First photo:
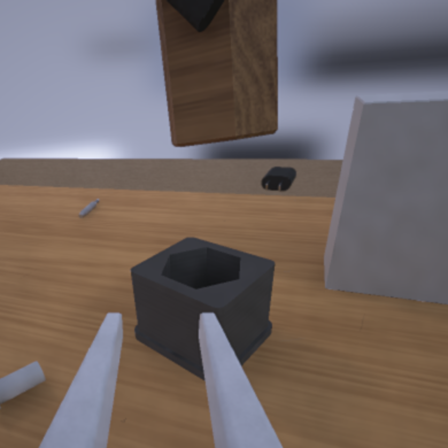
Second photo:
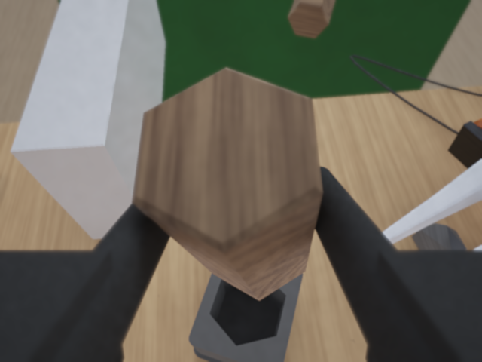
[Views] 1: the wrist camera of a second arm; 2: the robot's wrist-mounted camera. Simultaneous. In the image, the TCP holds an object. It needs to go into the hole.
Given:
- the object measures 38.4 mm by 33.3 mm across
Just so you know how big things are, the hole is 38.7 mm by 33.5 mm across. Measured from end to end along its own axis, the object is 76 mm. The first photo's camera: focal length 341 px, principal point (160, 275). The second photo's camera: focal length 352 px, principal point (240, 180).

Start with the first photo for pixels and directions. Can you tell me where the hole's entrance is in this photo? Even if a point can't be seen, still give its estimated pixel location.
(201, 266)
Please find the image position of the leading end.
(221, 141)
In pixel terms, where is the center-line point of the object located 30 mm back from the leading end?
(214, 41)
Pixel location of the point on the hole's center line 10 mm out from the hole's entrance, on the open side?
(201, 245)
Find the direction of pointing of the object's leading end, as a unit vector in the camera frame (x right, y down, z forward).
[0.13, 0.92, 0.36]
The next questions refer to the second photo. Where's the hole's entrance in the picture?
(248, 304)
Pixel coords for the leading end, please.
(258, 247)
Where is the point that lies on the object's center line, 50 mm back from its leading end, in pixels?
(241, 197)
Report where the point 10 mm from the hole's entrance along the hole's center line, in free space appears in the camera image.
(248, 299)
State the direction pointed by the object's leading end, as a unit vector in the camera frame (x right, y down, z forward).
[0.13, 0.41, 0.90]
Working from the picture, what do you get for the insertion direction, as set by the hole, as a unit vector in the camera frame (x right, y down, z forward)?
[0.01, 0.53, 0.85]
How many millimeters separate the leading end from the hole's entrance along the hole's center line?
53.7 mm
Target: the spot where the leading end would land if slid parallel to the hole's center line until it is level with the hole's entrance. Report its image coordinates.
(254, 286)
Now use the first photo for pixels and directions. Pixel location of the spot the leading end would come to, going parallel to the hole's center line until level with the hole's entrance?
(218, 272)
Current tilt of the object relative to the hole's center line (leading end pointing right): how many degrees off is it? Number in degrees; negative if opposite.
5
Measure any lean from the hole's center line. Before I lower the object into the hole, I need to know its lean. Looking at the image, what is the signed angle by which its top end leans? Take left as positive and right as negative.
5°
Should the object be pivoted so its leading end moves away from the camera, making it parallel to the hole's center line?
yes
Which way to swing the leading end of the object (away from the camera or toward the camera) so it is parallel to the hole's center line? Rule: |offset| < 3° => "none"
away
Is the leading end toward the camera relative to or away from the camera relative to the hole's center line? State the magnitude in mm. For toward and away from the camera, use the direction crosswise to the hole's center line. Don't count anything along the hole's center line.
toward, 5.9 mm
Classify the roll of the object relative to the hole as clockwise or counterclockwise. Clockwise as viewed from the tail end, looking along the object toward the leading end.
counterclockwise
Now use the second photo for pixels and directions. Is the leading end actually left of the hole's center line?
no
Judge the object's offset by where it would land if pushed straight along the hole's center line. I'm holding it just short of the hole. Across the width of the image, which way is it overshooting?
To the right.
